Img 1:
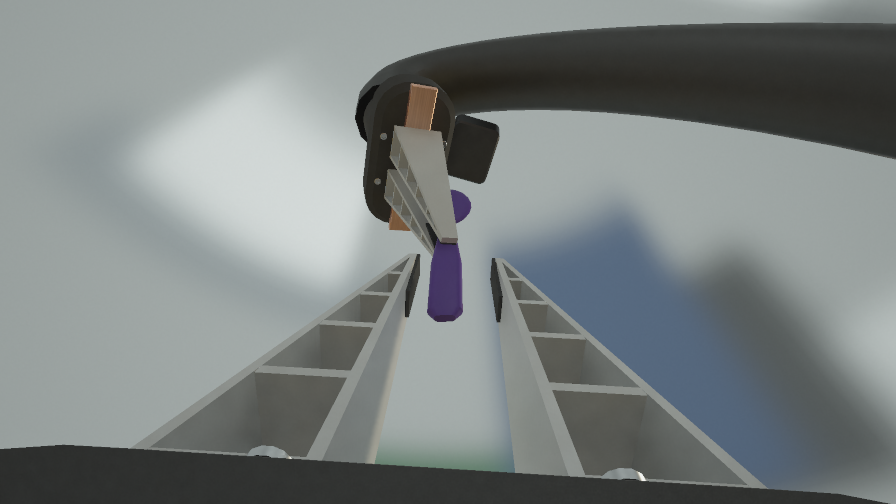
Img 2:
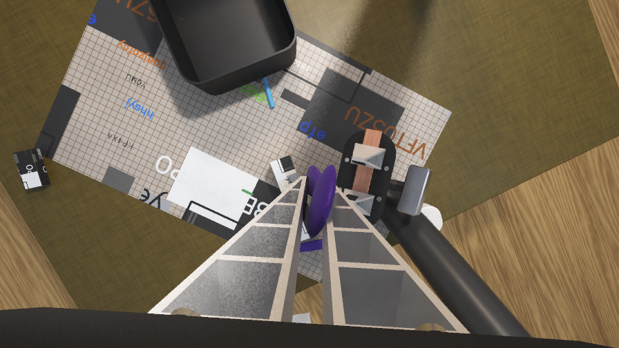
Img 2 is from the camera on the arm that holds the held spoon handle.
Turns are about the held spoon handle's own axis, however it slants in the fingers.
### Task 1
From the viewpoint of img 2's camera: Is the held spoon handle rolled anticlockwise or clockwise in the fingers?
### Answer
clockwise
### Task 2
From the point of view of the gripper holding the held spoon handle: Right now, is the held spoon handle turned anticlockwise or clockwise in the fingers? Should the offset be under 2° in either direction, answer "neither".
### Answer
clockwise
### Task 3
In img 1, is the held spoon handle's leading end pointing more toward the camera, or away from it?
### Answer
toward
